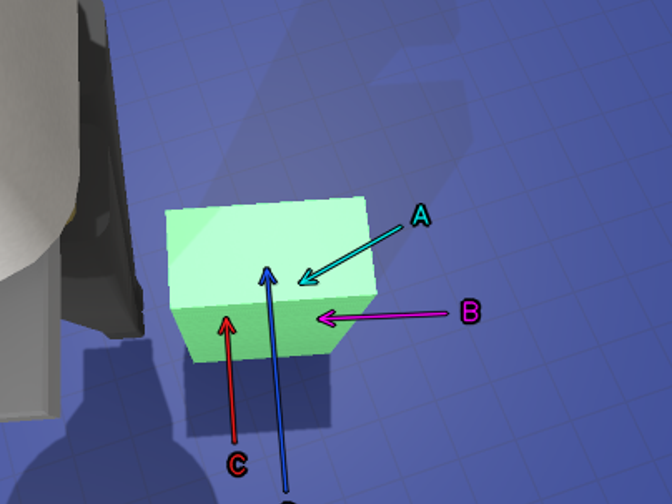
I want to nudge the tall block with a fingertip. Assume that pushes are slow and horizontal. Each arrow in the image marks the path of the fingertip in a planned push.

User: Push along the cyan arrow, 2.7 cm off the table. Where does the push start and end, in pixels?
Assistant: From (400, 226) to (301, 283)

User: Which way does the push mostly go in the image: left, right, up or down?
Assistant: left

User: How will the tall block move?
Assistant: It slides along with almost no turn.
